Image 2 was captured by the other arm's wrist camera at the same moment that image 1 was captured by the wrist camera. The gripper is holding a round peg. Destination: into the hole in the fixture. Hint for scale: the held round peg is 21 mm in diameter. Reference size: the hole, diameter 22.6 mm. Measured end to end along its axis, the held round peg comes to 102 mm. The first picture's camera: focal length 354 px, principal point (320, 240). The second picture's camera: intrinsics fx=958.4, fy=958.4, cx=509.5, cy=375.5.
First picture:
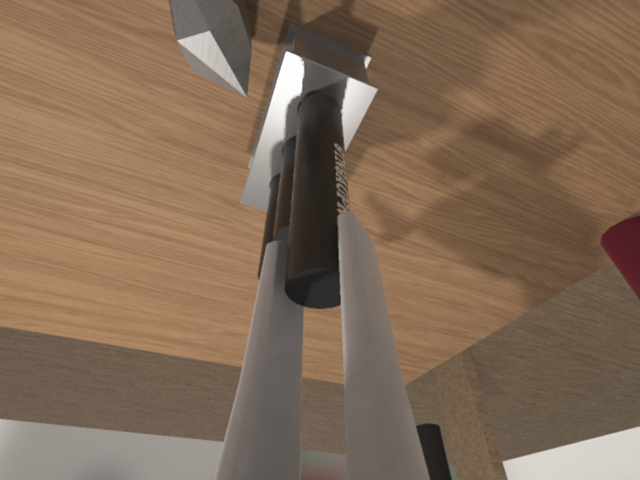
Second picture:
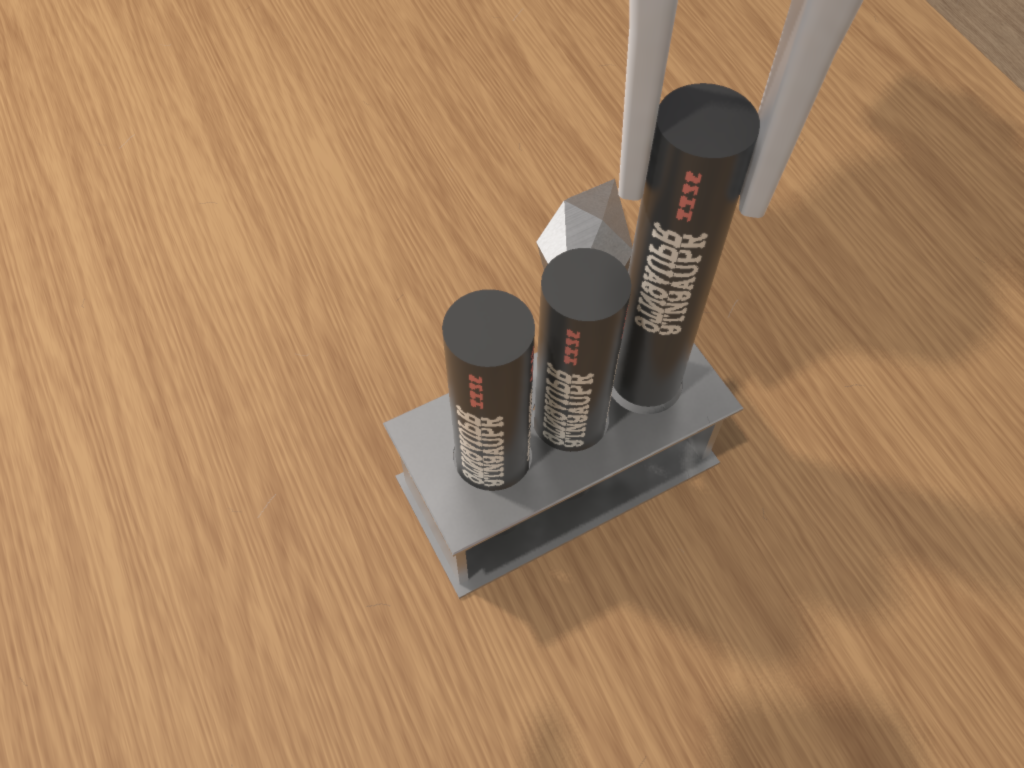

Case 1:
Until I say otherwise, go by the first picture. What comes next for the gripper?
It's lined up and straight, so slide it straight in.

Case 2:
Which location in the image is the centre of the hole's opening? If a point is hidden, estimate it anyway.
(320, 111)

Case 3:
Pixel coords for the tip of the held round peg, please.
(320, 114)

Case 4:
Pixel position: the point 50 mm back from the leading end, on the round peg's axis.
(320, 178)

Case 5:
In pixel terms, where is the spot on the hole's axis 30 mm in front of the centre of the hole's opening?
(320, 145)

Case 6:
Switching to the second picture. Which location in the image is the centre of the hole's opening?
(644, 380)

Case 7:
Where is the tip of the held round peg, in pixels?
(645, 375)

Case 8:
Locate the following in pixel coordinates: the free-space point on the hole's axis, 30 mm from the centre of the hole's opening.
(658, 325)

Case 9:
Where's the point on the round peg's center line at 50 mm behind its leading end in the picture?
(670, 274)

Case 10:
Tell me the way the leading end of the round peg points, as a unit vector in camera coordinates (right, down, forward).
[0.00, 0.51, 0.86]

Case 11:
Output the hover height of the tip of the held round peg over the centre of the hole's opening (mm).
2.9 mm

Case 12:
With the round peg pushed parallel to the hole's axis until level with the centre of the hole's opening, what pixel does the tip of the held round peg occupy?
(644, 380)

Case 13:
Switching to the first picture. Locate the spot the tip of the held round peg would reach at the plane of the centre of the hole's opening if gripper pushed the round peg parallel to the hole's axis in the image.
(320, 111)

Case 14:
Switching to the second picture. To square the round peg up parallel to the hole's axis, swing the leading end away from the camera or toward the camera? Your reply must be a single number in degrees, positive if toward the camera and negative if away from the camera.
0
